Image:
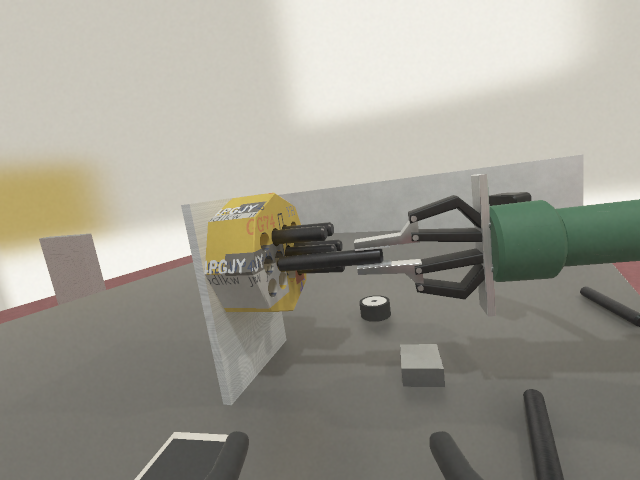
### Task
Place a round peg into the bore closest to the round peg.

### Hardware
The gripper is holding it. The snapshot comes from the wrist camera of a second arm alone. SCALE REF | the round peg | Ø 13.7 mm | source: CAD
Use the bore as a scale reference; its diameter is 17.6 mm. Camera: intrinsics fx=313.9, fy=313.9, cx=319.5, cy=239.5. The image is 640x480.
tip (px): [278, 264]
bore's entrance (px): [268, 265]
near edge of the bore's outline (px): [264, 265]
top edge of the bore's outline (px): [268, 255]
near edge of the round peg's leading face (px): [276, 264]
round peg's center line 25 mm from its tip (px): [305, 262]
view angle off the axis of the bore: 60°
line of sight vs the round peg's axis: 69°
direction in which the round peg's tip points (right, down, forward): [-0.97, 0.11, 0.23]
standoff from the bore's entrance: 0.91 cm
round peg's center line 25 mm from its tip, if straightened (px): [304, 263]
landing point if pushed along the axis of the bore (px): [270, 265]

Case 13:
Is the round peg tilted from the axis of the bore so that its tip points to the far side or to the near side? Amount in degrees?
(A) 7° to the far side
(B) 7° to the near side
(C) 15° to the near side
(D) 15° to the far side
B

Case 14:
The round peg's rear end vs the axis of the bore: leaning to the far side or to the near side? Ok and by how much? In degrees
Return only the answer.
7° to the far side

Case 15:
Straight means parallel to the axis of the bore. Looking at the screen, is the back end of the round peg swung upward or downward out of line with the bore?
upward
